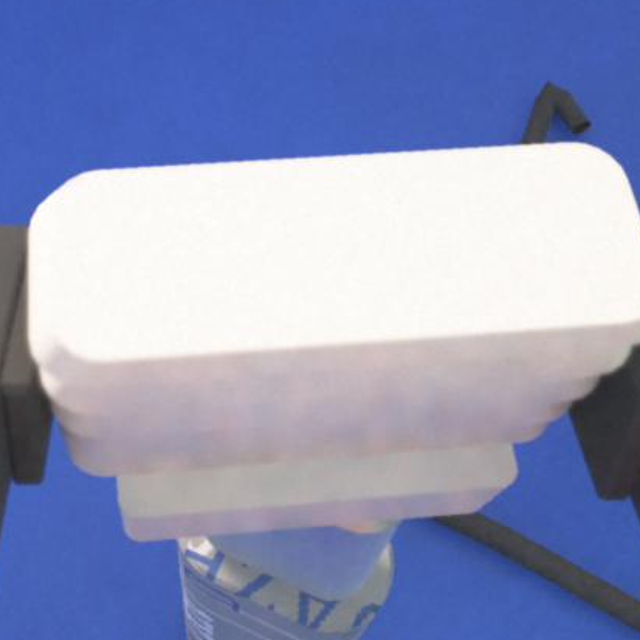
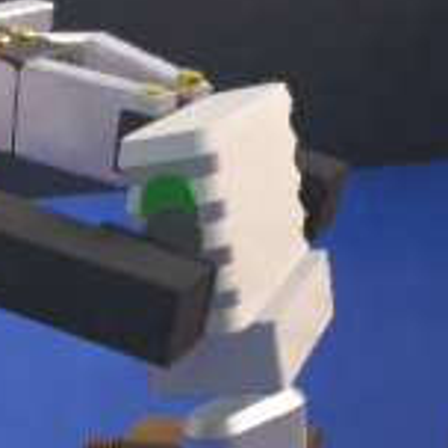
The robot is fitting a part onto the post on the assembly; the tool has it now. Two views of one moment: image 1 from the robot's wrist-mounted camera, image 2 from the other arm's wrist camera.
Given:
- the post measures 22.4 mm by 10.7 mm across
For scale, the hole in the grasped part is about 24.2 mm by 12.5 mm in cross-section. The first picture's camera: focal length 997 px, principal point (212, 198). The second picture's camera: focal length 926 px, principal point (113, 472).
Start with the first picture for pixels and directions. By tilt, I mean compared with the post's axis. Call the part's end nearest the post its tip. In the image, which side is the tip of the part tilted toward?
Left
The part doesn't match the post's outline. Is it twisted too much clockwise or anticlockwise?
anticlockwise
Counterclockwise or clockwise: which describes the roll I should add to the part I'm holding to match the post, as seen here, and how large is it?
Clockwise, 30°.
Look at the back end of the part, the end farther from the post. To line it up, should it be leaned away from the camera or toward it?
Away
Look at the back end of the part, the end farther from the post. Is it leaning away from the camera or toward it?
Toward it
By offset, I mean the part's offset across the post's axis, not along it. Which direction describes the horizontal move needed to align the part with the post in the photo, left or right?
Right
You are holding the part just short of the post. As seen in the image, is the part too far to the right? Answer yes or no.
No
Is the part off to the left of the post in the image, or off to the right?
It's off to the left.
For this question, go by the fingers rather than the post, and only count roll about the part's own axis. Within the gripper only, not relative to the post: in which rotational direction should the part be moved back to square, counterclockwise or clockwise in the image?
Clockwise
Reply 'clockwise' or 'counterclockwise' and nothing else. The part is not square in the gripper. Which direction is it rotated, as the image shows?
counterclockwise
